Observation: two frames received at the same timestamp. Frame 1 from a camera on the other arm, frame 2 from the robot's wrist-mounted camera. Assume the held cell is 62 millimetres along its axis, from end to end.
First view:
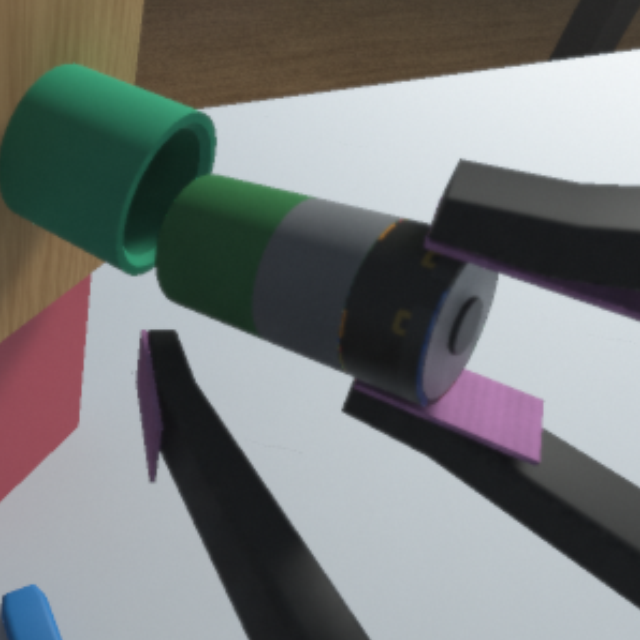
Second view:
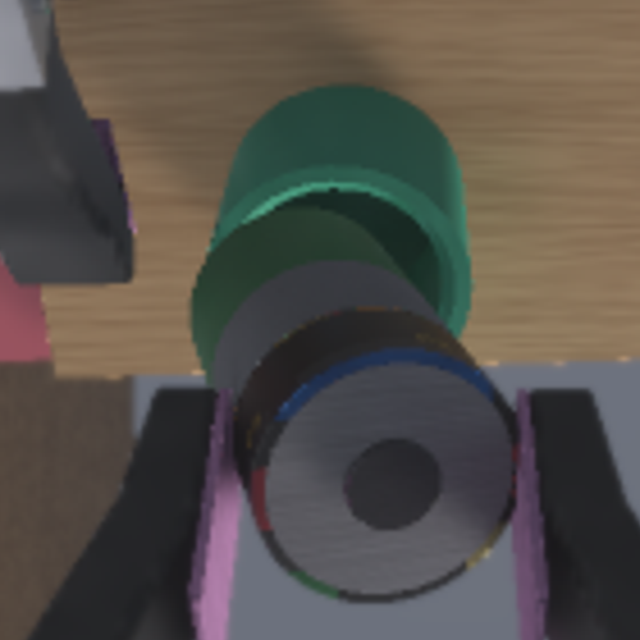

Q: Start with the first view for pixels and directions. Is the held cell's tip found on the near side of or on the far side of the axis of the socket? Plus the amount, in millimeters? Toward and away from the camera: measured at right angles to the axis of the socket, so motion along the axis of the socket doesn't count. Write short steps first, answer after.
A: The first view: leading end at (199, 240), socket at (169, 197)
The second view: leading end at (295, 310), socket at (337, 290)
Let g be the gap along the axis, d the offset away from the first view's camera, and s the offset downward in the first view
s ≈ 6.4 mm
In the first view it looks 11.2 mm out along the axis: 0.92 g + 0.4 d - 0.01 s = 11.2
In the second view it looks 3.6 mm out along the axis: 0.46 g + 0.77 d - 0.44 s = 3.6
Solving: g = 11.6 mm, d = 1.4 mm
Answer: Far side, 1.4 mm
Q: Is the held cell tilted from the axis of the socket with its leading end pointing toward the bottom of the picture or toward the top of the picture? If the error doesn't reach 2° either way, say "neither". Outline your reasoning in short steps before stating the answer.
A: Leading end at (199, 240)
50 mm back along its center line: (402, 305)
If it were straight, that would be at (400, 338)
The difference has a component of 30.2 px toward the top of the picture
At about 4.99 px/mm, that's 30.2 / 4.99 = 6.1 mm
Its tail end leans asin(6.1 / 50) = 7° that way, so its leading end points toward the bottom of the picture
Answer: Down
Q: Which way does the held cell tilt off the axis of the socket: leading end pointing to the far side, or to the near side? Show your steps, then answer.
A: If it were straight, the held cell would be seen about 70° from end-on
It's seen about 55° from end-on
Its tail end leans 70 - 55 = 15° to the near side, so its leading end points to the far side
Answer: Far side
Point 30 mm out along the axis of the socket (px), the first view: (278, 247)
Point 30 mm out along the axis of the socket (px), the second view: (329, 387)
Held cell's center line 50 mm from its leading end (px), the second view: (369, 444)
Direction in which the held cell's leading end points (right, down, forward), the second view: [-0.28, -0.33, 0.90]
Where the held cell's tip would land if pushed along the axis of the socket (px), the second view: (300, 275)
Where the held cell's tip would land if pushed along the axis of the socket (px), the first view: (159, 221)
